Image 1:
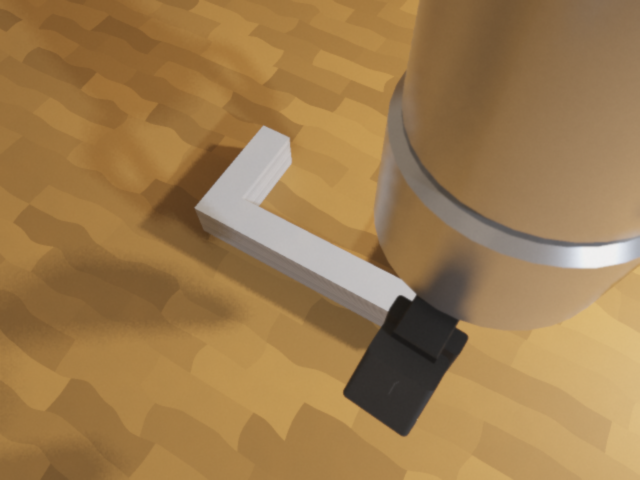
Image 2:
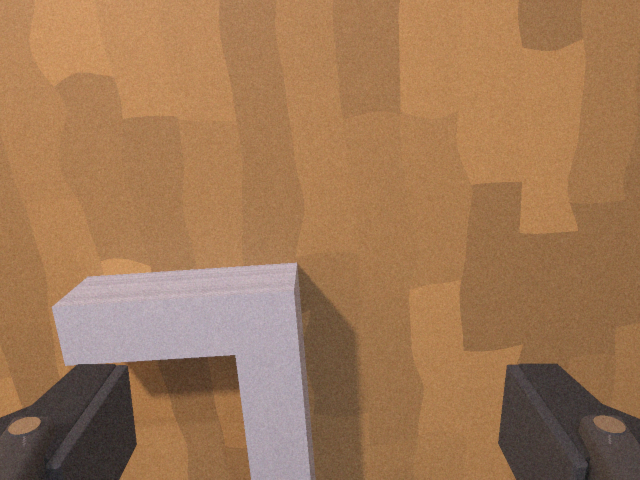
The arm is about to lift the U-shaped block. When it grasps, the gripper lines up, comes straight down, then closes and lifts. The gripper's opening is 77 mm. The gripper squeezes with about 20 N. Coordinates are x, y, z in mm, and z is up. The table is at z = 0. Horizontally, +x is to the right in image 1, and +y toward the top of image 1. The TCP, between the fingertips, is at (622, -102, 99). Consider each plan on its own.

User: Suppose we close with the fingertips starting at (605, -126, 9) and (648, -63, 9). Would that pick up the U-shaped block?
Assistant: No

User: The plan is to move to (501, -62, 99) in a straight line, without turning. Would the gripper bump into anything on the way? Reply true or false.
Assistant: false

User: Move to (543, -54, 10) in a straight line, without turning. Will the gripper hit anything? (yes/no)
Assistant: no

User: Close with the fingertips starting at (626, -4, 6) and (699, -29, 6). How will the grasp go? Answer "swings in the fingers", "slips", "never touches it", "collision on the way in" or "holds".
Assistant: holds

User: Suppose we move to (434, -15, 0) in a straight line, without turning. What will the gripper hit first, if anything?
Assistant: The U-shaped block

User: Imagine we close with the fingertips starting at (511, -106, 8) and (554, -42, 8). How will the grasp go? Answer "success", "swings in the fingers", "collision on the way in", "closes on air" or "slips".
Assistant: collision on the way in

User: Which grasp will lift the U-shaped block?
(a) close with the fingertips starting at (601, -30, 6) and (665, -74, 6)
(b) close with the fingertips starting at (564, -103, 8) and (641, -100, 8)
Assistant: (a)

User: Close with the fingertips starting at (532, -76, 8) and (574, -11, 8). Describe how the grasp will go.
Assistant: It's held firmly, and lifts cleanly.

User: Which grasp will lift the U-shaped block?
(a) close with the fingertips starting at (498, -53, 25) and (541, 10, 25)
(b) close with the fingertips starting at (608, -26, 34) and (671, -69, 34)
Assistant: (a)

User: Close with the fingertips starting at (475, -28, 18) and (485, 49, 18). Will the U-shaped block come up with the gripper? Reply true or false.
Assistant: false

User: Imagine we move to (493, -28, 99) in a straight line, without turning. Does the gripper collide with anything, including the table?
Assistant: No.
